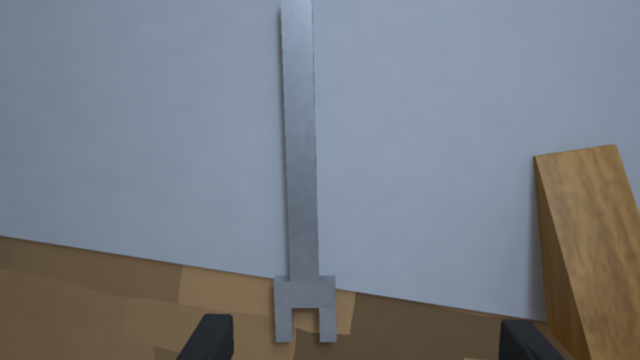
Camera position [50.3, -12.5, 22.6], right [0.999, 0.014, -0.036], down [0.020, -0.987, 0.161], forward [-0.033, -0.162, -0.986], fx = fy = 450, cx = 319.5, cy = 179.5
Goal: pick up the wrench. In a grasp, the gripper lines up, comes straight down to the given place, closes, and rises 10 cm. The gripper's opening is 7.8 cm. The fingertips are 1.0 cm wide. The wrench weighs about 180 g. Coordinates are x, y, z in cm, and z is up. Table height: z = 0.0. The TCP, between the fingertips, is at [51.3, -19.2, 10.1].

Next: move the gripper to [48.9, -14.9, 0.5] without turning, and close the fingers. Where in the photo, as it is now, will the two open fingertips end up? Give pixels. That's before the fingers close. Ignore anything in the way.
[228, 154] and [386, 155]

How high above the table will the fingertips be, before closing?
0.5 cm

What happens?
It's held firmly, and lifts cleanly.

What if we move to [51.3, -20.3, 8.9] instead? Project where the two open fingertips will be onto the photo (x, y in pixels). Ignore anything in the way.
[242, 346] and [483, 351]

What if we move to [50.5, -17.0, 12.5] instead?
[175, 294] and [506, 301]

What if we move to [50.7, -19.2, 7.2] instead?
[235, 293] and [451, 297]
